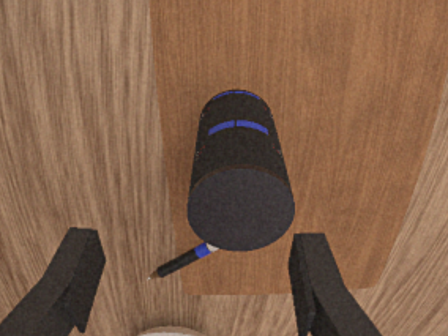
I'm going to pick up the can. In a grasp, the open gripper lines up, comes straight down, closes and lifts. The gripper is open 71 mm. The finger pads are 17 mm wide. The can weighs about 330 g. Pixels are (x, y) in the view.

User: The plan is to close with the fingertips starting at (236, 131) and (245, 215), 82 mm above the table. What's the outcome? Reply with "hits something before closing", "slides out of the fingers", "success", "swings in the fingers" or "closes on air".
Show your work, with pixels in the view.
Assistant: Way in: clear.
The fingers overlap it by 40 mm from their tips.
Width at the pads: 65 mm
Once gripped, the pads press on it head-on.
Weight: about 330 g
Center of mass: (238, 160), 1 mm horizontally from the middle of where it's gripped
The pads can hold that.
Answer: success
